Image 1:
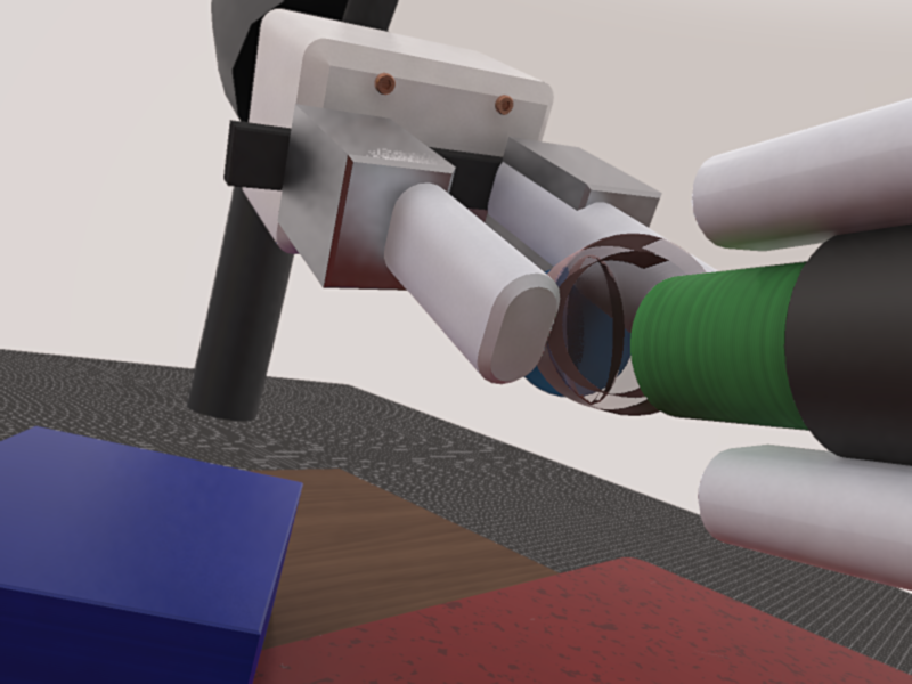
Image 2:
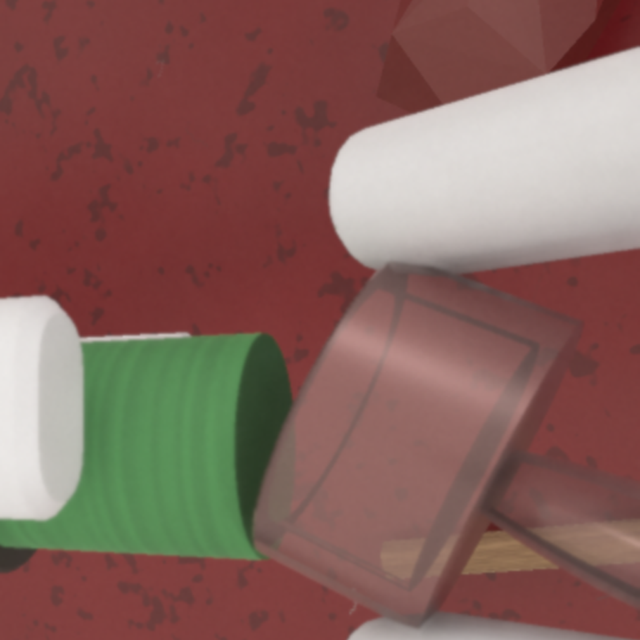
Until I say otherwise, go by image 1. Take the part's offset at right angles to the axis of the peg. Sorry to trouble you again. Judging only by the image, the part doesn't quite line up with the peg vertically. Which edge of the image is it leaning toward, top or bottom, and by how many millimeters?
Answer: Top, 3.9 mm

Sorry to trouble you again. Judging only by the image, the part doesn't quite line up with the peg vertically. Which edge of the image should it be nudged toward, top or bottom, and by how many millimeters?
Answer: Bottom, 3.9 mm

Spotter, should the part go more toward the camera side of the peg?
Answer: No

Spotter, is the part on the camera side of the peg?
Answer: Yes

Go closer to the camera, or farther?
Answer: Farther.

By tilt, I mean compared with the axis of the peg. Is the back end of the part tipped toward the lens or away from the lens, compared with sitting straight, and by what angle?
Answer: Away from the lens, 25°

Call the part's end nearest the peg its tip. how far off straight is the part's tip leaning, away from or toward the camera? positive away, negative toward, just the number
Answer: -25°
